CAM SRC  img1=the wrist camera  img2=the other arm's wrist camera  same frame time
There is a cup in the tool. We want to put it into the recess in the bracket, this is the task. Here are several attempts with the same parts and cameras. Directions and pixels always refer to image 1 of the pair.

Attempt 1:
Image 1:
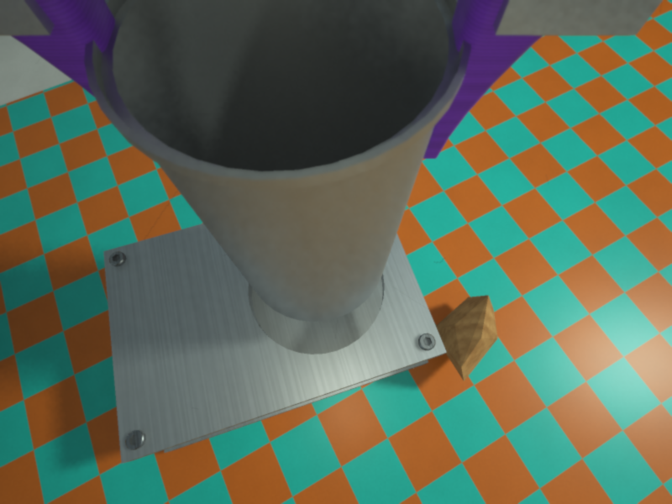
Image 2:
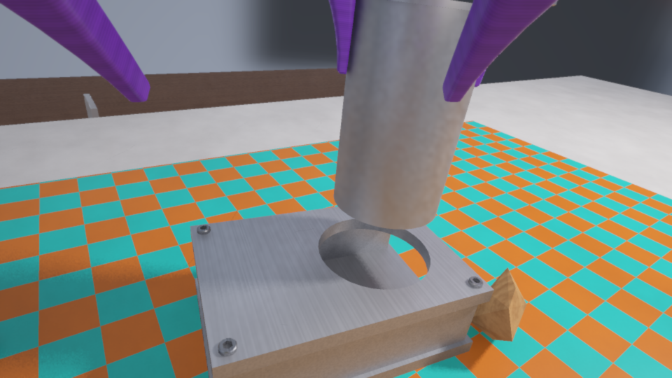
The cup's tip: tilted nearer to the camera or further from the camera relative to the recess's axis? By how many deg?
nearer, 1°
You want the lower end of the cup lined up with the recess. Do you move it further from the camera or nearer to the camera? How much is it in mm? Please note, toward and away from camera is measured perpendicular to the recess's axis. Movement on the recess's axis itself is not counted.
nearer, 2.7 mm
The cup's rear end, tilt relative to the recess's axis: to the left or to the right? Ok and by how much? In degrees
right, 1°
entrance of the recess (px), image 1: [316, 284]

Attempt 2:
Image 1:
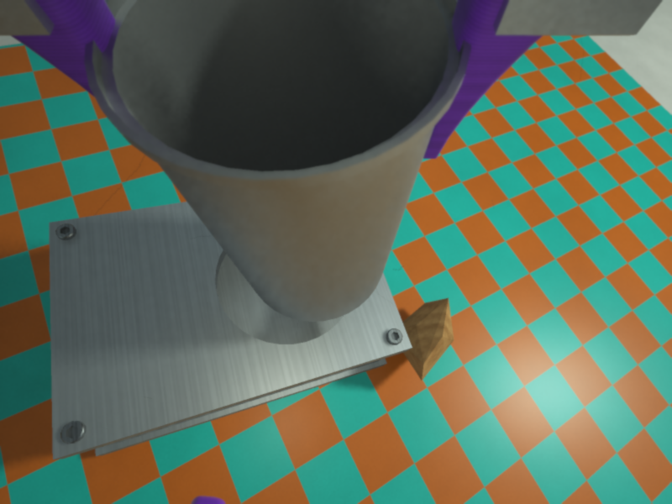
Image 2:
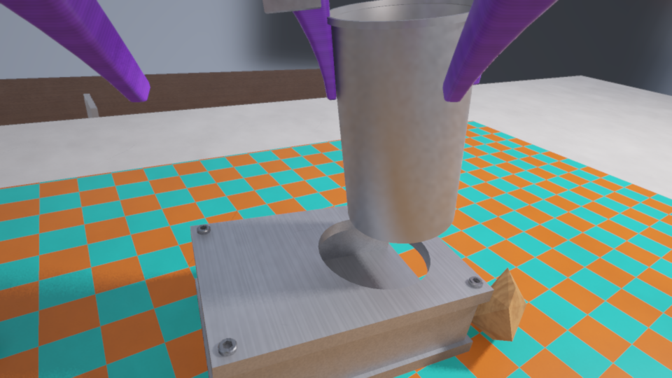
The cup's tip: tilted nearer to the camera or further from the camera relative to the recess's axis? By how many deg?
further, 5°
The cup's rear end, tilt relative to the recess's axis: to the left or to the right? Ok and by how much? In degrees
left, 10°
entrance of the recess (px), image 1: [287, 275]
